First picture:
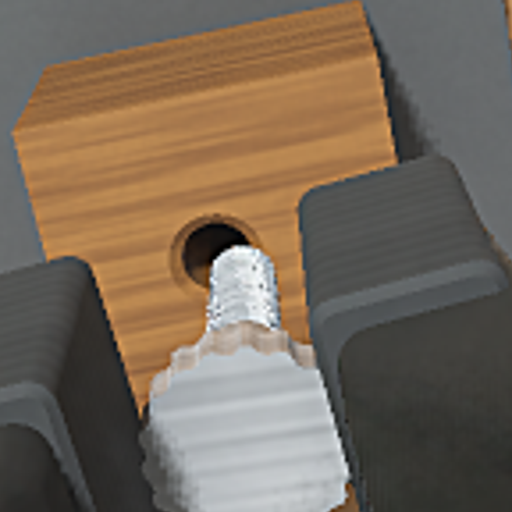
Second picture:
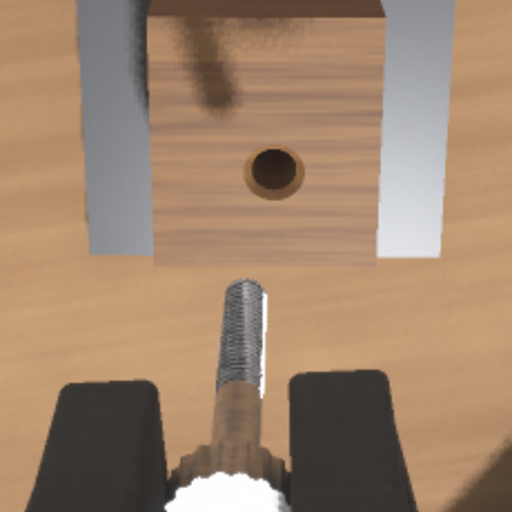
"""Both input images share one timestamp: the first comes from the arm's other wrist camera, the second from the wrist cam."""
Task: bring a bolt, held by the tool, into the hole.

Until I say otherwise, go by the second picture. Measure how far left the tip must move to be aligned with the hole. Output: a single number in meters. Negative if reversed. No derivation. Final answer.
-0.0035
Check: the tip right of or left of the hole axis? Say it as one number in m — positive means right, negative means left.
-0.0035
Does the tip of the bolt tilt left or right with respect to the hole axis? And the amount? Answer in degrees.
Right, 1 deg
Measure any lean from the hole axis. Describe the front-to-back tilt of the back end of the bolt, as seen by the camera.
Leaning away from the camera
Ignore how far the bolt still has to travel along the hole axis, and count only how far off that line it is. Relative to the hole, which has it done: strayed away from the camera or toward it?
away
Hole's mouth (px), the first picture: (217, 260)
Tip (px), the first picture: (242, 277)
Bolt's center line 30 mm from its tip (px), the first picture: (247, 421)
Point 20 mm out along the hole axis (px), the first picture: (212, 344)
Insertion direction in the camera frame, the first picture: [0.00, -0.40, 0.92]
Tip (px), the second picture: (245, 295)
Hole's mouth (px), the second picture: (274, 172)
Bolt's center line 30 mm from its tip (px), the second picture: (232, 485)
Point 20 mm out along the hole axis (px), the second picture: (275, 248)
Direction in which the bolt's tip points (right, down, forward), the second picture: [0.03, -0.36, 0.93]
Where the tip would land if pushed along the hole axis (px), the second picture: (248, 207)
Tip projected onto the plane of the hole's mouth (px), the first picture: (244, 194)
